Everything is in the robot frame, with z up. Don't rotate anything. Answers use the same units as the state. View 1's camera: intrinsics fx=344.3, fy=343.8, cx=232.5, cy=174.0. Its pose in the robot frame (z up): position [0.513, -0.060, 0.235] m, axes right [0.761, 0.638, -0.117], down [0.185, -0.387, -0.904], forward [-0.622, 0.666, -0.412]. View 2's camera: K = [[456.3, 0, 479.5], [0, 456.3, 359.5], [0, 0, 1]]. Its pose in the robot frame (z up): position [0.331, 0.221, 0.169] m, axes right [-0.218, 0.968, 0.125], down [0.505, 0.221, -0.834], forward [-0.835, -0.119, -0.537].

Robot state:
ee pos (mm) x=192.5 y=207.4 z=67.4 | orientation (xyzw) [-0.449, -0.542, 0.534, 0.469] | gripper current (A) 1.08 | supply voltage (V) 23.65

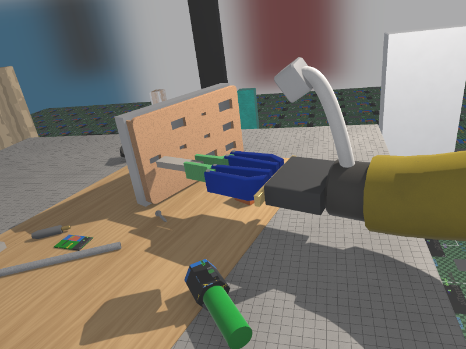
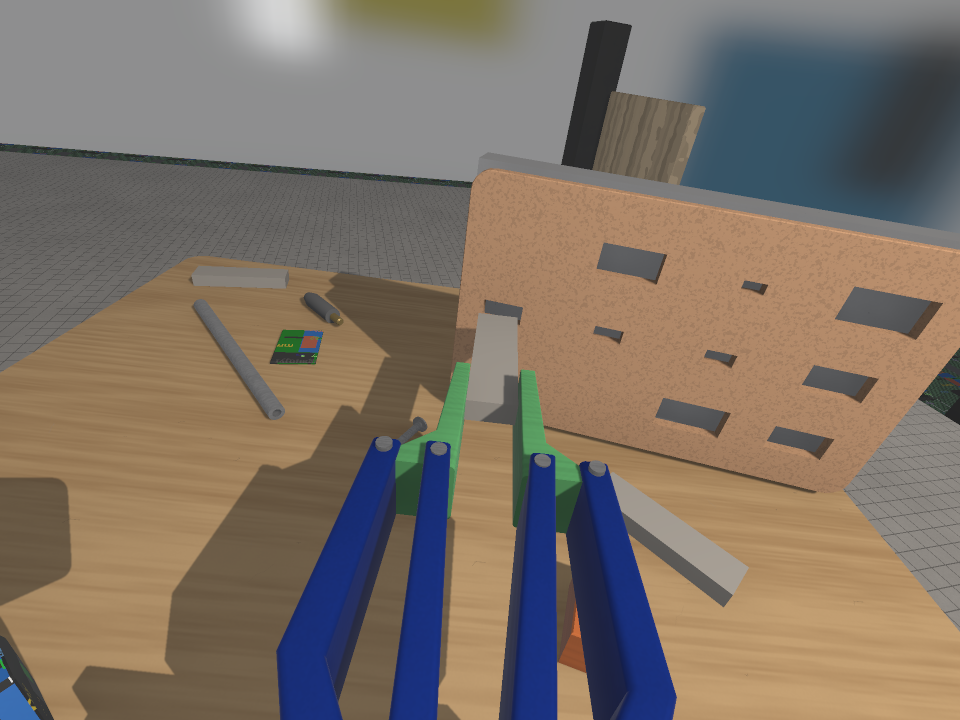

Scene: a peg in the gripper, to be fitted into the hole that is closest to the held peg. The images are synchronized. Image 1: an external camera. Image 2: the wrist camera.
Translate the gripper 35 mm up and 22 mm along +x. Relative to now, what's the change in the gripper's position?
x=22.0 y=0.0 z=35.0
